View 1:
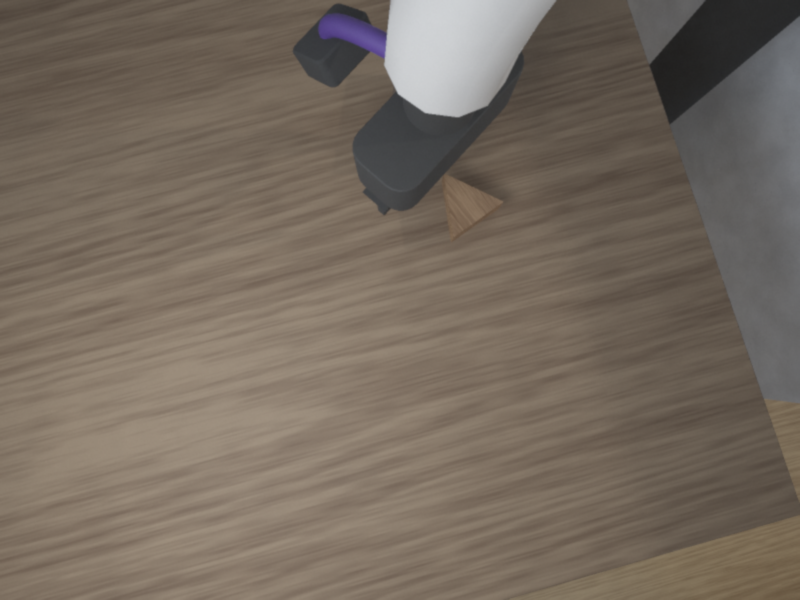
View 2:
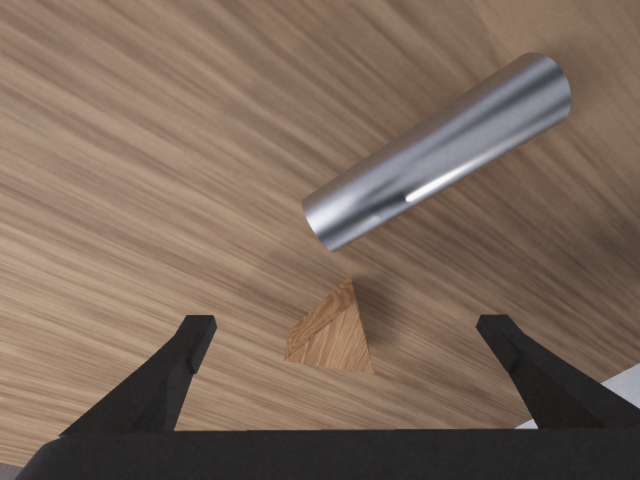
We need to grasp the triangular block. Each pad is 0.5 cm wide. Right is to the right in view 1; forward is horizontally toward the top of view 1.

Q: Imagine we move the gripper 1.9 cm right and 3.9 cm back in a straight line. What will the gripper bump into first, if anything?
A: Nothing
